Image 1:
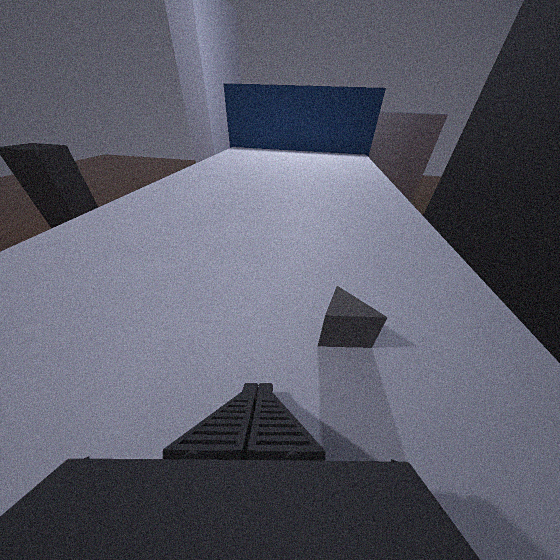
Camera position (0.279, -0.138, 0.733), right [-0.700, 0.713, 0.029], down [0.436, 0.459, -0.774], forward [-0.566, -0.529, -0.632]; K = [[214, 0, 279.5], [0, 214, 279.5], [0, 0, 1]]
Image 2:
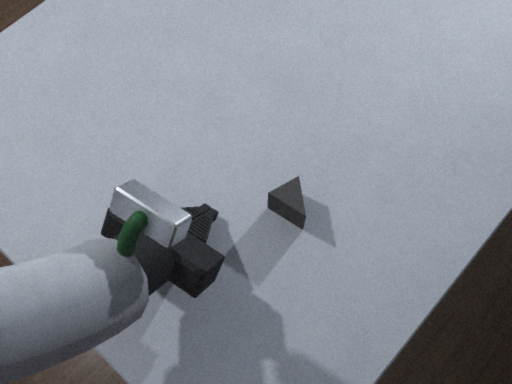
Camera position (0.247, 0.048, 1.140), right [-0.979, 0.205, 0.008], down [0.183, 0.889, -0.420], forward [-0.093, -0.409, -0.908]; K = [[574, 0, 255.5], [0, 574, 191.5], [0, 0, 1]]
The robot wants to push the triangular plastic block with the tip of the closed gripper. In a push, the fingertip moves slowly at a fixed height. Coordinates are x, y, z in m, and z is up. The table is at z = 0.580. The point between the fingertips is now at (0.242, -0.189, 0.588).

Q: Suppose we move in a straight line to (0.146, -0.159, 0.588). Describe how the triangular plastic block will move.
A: It slides, and turns counterclockwise by about 20° (seen from above).
